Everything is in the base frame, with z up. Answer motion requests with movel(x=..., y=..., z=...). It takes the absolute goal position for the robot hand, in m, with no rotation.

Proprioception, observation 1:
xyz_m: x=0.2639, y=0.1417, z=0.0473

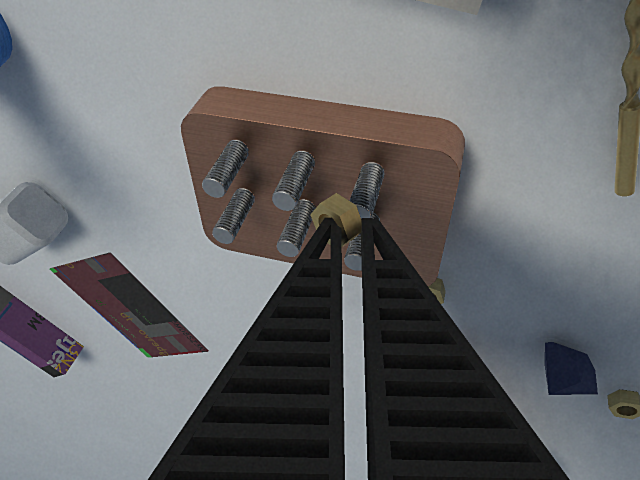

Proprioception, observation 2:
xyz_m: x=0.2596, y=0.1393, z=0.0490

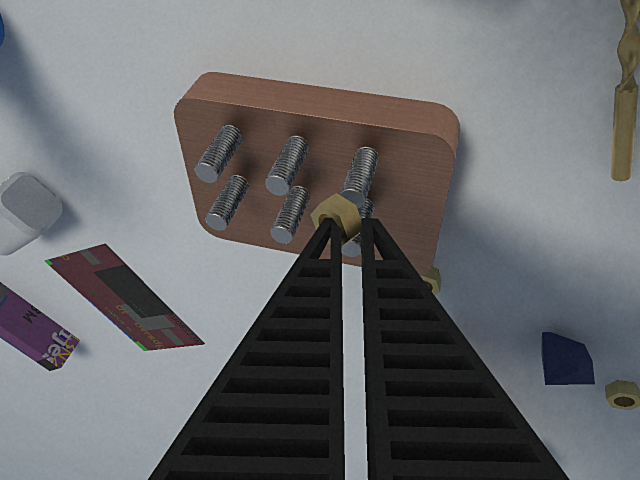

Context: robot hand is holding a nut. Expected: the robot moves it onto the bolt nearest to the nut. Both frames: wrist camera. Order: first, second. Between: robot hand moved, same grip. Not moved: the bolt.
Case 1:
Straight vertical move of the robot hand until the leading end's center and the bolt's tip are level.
movel(x=0.2596, y=0.1393, z=0.0418)
